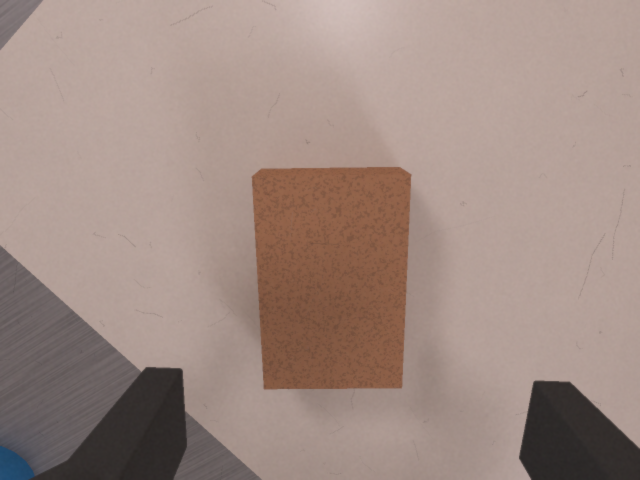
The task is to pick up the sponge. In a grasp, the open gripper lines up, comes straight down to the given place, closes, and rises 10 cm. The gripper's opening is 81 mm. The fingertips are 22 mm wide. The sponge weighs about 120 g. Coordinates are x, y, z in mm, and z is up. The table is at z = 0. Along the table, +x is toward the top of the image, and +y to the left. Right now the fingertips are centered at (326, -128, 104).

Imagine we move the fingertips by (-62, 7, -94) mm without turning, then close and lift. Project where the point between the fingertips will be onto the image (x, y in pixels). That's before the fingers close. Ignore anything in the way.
(324, 395)

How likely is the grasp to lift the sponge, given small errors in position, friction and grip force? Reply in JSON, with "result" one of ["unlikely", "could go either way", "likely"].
{"result": "unlikely"}
